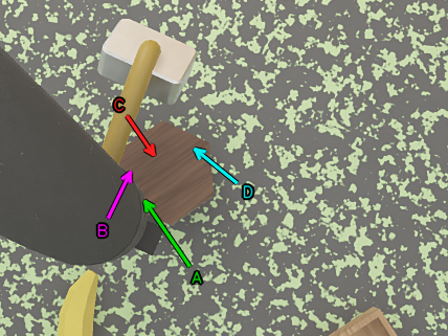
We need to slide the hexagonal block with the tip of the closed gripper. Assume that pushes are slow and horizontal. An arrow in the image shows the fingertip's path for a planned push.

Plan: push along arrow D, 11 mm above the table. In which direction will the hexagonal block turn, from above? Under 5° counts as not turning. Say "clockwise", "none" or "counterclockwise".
counterclockwise
